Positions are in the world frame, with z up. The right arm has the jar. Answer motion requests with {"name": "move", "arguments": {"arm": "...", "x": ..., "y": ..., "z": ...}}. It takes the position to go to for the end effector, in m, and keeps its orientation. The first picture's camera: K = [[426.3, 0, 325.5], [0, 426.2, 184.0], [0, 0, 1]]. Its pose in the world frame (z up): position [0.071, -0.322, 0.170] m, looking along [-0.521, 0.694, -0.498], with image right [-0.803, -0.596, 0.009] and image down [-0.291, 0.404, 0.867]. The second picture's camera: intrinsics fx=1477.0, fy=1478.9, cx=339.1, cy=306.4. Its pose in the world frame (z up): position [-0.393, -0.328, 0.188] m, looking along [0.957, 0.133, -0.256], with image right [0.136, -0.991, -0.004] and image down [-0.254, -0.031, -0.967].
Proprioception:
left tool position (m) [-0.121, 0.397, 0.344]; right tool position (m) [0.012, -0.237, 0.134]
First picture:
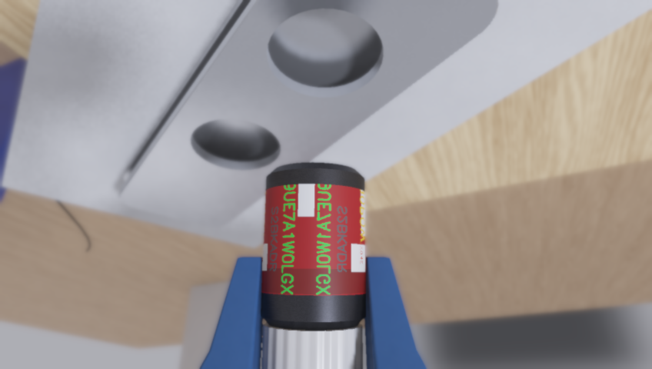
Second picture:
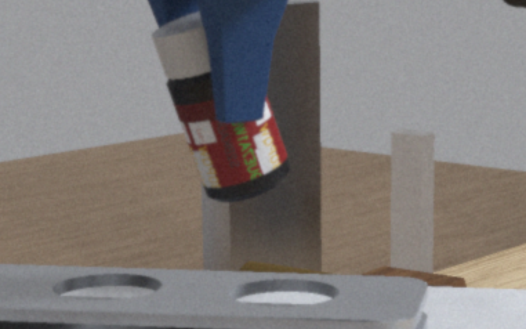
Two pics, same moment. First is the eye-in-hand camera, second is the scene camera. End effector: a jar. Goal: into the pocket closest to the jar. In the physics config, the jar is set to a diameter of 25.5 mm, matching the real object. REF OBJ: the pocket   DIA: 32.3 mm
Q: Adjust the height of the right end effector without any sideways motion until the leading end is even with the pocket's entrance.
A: {"name": "move", "arguments": {"arm": "right", "x": 0.012, "y": -0.237, "z": 0.102}}
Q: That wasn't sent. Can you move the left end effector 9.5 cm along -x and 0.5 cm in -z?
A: {"name": "move", "arguments": {"arm": "left", "x": -0.216, "y": 0.397, "z": 0.339}}
